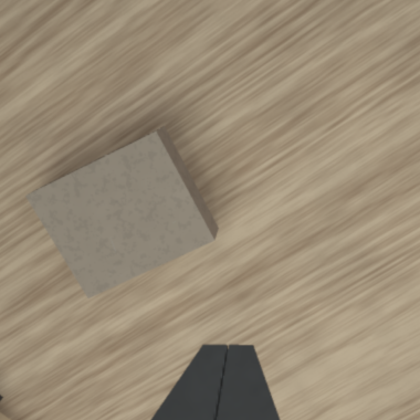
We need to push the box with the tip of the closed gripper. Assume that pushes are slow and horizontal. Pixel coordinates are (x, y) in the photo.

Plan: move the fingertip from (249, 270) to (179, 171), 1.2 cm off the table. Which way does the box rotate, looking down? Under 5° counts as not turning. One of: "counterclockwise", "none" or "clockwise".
counterclockwise
